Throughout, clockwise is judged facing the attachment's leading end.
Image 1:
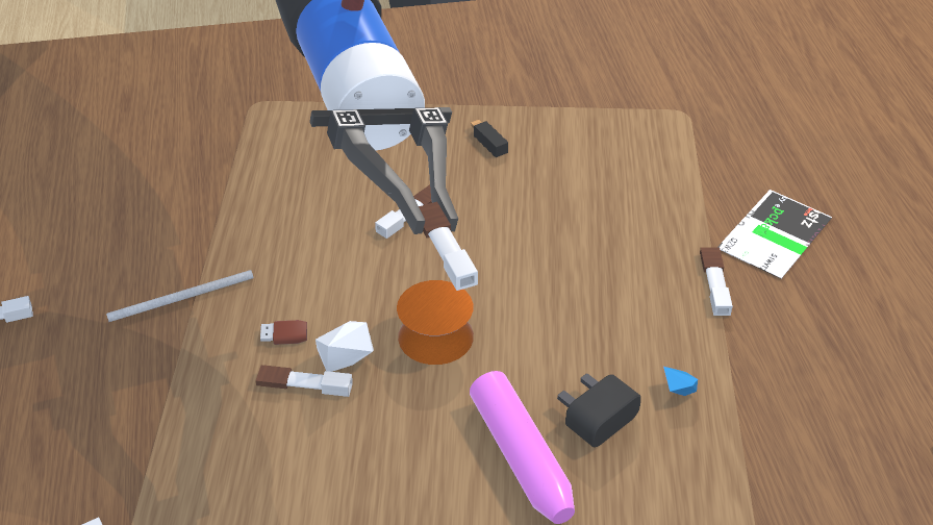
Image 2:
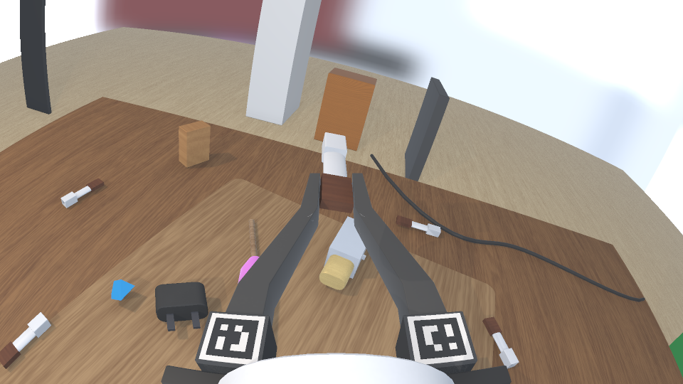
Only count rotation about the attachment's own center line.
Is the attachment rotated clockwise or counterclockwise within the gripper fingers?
Counterclockwise
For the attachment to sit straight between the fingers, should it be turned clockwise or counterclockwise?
Clockwise
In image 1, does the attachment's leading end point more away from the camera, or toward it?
Toward
